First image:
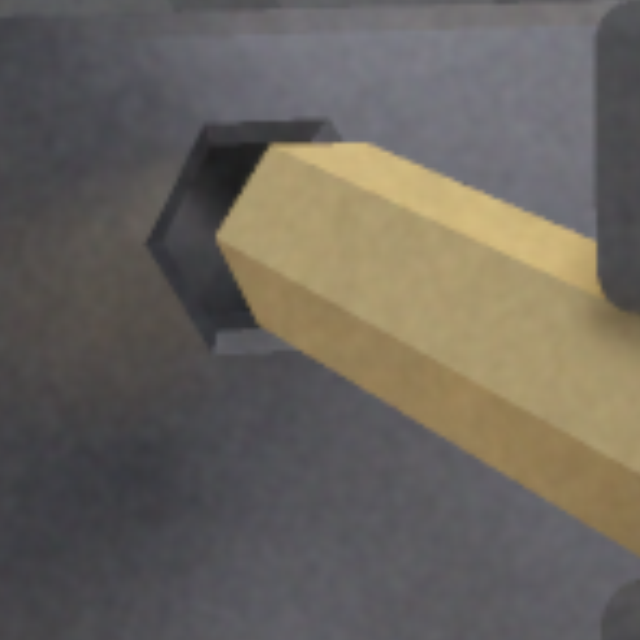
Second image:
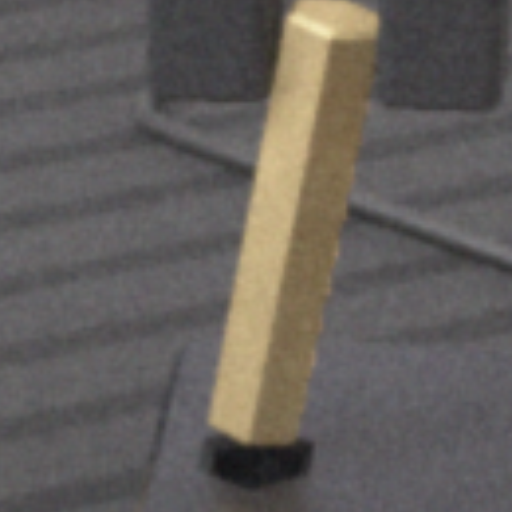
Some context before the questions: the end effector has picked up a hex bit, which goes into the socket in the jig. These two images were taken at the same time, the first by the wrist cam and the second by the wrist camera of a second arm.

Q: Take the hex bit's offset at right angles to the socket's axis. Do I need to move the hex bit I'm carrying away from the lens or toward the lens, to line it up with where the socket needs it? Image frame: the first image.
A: I need to move it toward the lens.

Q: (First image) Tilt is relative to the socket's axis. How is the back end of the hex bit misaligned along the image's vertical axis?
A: Tilted down

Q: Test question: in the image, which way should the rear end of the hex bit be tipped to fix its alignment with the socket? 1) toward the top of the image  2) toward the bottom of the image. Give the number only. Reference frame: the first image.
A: 1

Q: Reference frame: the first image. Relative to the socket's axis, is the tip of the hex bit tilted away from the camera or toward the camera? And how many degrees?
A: toward, 5°
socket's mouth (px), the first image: (272, 236)
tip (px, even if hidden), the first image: (307, 231)
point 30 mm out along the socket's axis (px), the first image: (553, 262)
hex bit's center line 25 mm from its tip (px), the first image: (580, 371)
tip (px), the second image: (253, 426)
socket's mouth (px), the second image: (256, 456)
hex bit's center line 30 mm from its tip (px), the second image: (315, 124)
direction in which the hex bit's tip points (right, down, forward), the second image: [-0.17, 0.78, 0.60]
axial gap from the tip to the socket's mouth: 0.003 m
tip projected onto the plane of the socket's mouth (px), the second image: (254, 452)
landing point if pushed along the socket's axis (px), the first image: (285, 229)
